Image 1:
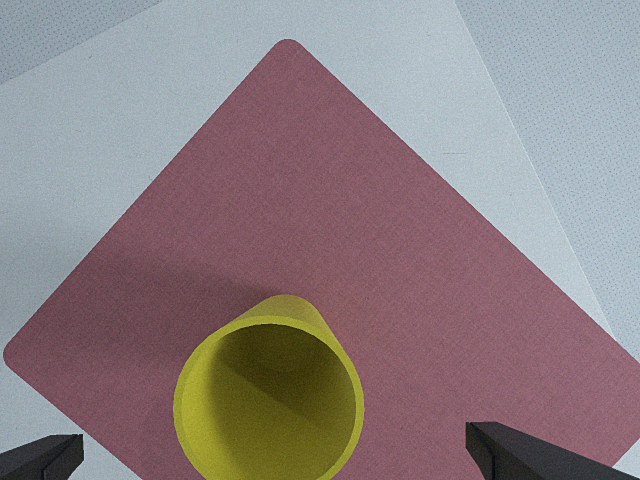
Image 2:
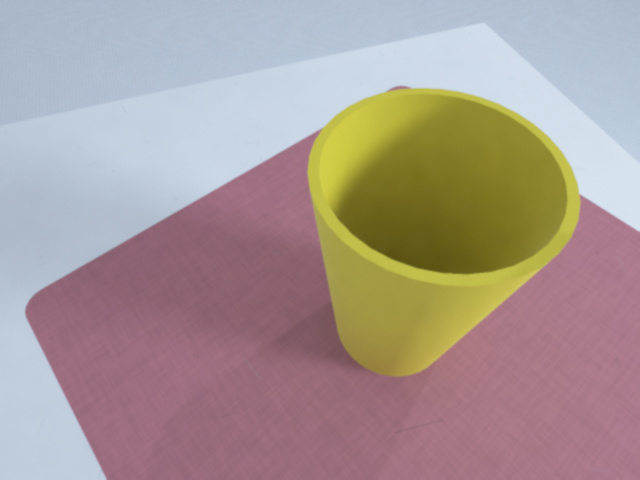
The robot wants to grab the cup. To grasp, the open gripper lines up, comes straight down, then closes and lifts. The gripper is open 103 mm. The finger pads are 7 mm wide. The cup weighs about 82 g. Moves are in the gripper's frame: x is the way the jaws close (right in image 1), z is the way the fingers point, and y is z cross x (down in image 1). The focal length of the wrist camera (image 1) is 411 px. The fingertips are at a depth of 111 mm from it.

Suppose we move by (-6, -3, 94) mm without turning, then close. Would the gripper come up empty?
No
